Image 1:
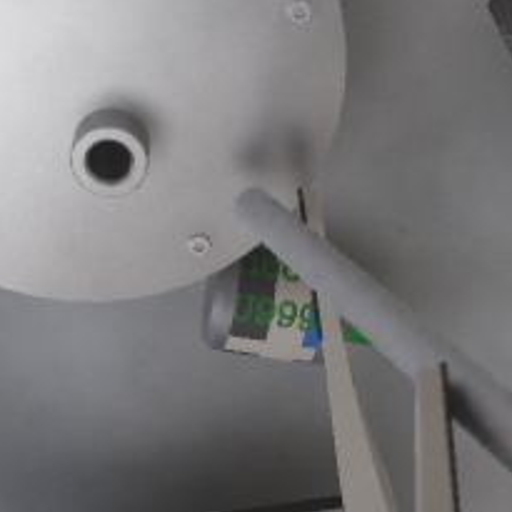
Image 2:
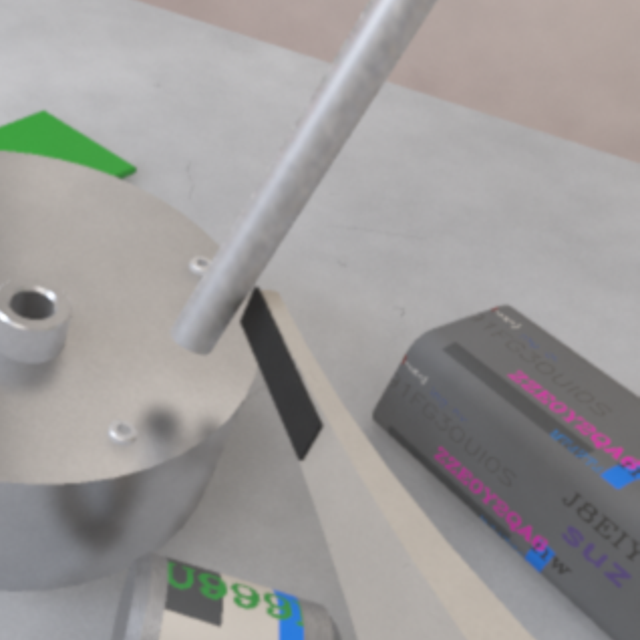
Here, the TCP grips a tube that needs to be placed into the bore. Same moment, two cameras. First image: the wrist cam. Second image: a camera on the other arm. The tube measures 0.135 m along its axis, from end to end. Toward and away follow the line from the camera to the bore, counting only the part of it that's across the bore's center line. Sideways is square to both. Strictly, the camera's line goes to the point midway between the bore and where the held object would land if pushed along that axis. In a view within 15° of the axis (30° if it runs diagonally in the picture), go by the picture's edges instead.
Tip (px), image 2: (190, 340)

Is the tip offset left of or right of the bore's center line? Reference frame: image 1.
Right

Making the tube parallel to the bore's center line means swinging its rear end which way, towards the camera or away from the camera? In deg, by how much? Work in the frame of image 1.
Away, 11°

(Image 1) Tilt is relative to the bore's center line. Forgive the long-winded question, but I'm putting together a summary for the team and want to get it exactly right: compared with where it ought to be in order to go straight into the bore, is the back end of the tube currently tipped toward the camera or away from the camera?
Toward
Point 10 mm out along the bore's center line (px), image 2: (40, 262)
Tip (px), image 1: (252, 206)
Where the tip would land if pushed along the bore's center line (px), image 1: (252, 200)
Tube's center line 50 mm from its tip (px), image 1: (346, 287)
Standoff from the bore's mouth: 2.5 mm
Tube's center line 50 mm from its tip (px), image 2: (351, 83)

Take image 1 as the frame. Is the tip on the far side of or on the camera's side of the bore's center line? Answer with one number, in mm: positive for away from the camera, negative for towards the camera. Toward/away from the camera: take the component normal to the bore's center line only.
7.5

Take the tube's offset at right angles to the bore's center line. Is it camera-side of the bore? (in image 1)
No.
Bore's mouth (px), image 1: (109, 162)
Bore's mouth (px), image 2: (32, 302)
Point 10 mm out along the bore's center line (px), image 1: (106, 185)
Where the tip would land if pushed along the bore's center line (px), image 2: (187, 350)
